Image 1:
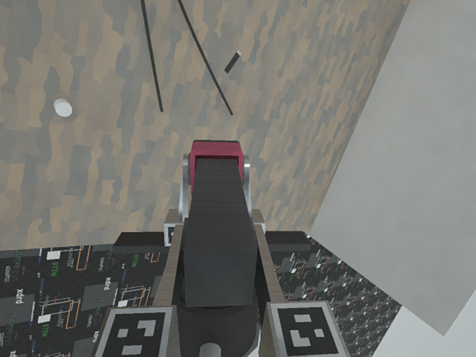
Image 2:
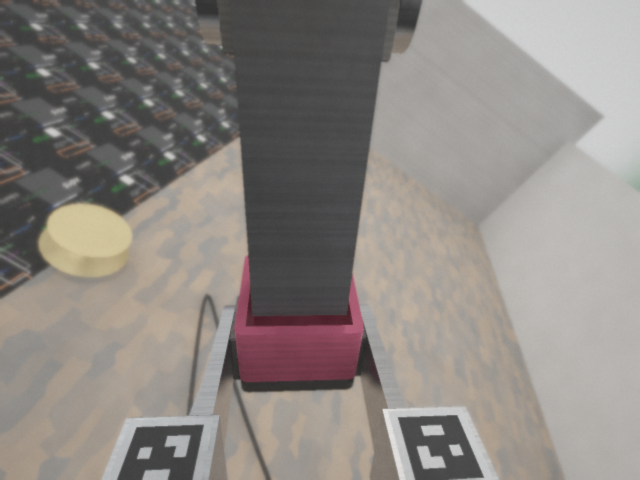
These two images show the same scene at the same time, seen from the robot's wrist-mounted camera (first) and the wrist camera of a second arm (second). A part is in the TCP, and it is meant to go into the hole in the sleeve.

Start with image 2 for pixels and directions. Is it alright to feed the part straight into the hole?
Yes. It's lined up and straight, so push it straight in.
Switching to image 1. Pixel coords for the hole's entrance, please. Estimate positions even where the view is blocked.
[216, 175]
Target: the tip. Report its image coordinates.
[216, 177]
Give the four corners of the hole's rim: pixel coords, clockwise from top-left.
[194, 154], [239, 155], [236, 195], [195, 194]
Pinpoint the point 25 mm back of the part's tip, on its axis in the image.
[217, 196]
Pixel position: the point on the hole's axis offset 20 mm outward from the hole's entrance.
[217, 190]
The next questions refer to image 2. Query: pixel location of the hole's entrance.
[298, 288]
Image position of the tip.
[299, 283]
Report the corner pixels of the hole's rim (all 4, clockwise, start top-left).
[253, 258], [341, 258], [353, 325], [245, 326]
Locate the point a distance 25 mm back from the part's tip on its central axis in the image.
[301, 199]
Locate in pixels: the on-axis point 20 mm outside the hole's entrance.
[300, 225]
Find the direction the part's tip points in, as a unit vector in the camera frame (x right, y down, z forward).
[-0.06, 0.81, 0.59]
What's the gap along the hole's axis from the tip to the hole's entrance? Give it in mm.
1.9 mm
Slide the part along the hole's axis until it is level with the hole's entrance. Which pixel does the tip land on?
[298, 288]
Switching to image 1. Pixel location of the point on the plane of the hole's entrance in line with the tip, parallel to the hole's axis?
[216, 175]
